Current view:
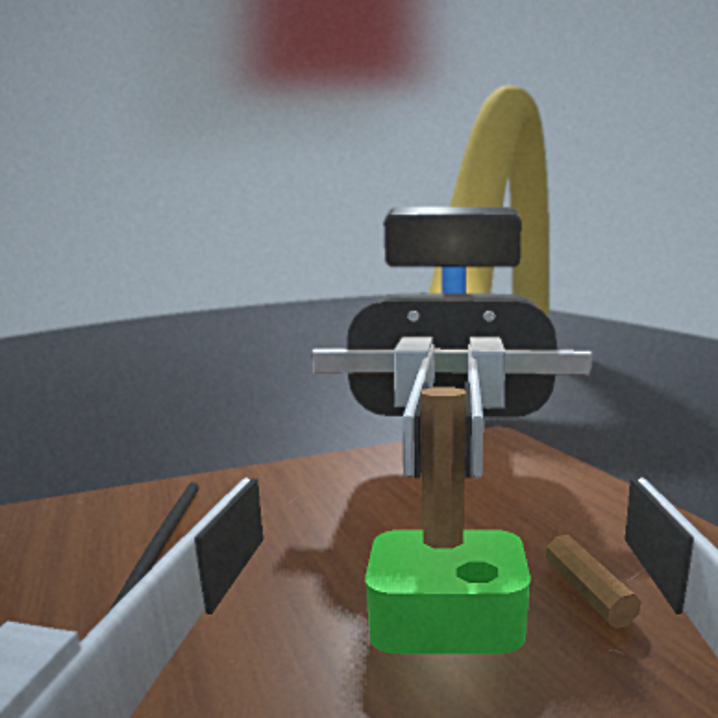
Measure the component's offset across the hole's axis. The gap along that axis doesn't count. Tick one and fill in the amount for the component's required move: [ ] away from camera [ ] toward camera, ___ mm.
Toward camera, 4.8 mm

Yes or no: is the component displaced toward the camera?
No

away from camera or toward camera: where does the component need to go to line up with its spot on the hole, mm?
toward camera, 4.8 mm

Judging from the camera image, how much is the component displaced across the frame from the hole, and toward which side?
9.9 mm toward the left

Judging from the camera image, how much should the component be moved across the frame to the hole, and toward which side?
9.9 mm toward the right

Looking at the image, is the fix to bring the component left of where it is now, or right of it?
The fix is to bring it right.

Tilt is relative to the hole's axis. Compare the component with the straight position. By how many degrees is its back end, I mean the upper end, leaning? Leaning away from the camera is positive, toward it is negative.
+2.1°

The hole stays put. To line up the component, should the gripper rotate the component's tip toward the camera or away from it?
Rotate the tip 2.1° away from the camera.

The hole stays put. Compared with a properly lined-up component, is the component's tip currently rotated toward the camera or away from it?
The tip is rotated 2.1° toward the camera.
